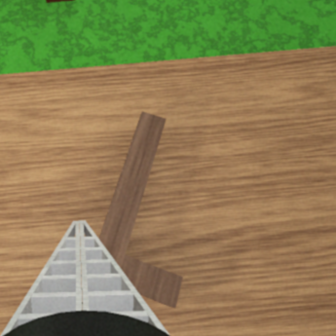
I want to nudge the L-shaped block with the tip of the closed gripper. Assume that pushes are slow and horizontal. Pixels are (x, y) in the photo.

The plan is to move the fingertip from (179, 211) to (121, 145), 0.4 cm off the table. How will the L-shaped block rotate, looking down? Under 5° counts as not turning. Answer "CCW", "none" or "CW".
CCW
